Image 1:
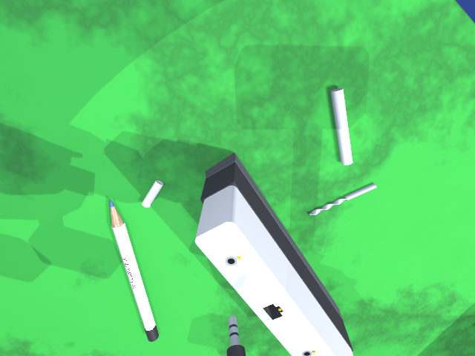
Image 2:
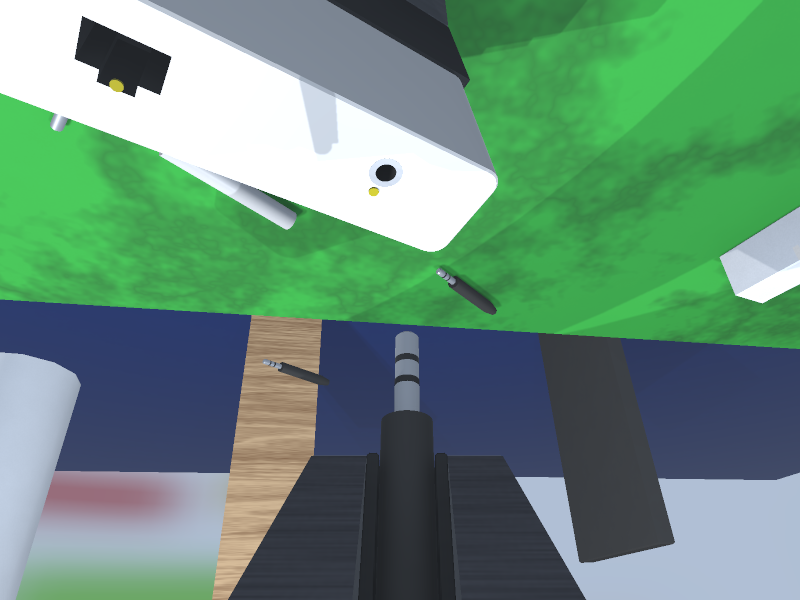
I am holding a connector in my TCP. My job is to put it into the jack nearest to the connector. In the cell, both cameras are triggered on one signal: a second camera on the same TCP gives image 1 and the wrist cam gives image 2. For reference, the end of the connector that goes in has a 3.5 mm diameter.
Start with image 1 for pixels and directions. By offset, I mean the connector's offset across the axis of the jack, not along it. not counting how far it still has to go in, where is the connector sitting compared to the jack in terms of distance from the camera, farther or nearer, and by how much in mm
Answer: nearer, 2 mm
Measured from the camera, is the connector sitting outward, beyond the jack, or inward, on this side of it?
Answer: Inward
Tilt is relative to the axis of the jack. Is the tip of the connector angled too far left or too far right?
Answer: Too far left
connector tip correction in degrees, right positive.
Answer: 8
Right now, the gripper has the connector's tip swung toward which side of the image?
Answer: Left
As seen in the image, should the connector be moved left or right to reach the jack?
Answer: Left
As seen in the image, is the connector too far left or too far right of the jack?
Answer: Too far right
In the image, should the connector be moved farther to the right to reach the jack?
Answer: No
